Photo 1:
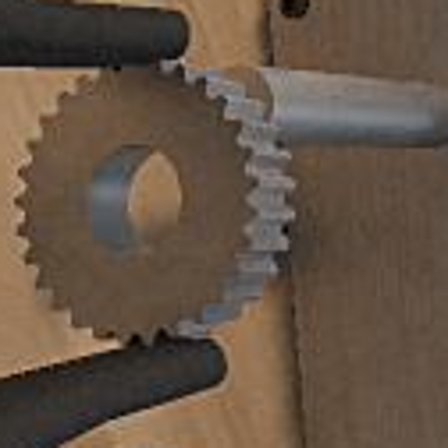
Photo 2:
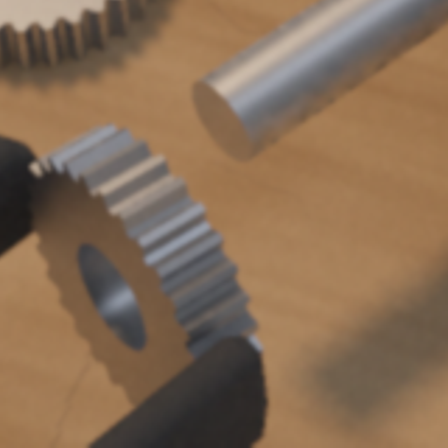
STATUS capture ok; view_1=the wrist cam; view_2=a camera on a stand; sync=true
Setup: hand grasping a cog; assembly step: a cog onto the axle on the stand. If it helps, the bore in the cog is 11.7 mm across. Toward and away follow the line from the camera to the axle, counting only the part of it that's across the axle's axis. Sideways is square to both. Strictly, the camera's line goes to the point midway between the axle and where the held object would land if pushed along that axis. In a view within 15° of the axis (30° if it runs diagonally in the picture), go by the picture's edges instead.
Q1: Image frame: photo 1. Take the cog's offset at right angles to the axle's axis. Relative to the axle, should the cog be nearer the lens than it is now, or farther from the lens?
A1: Farther
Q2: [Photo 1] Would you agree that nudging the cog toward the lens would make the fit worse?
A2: Yes
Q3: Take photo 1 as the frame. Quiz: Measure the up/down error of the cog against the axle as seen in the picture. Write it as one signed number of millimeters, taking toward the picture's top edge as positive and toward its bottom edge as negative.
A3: -11 mm
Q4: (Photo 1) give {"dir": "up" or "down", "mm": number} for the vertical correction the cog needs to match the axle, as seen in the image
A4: {"dir": "up", "mm": 11}
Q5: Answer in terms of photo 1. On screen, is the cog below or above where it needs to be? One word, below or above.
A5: below
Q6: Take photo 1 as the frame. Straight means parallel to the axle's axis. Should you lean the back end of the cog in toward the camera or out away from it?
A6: away
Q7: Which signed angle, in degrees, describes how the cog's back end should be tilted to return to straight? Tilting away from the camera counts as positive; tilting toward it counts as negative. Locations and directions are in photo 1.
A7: +3°
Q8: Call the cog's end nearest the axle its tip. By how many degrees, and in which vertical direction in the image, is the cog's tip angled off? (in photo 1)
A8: 3° down
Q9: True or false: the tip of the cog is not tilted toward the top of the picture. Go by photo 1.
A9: True
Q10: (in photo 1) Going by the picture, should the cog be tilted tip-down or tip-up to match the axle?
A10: tip-up
